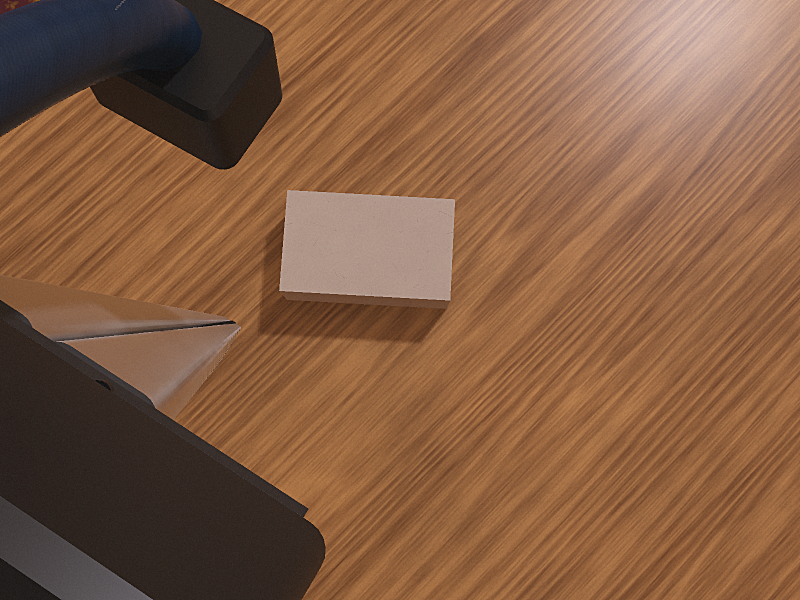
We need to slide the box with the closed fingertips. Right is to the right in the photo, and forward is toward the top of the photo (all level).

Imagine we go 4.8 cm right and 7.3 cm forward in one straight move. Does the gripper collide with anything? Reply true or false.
false
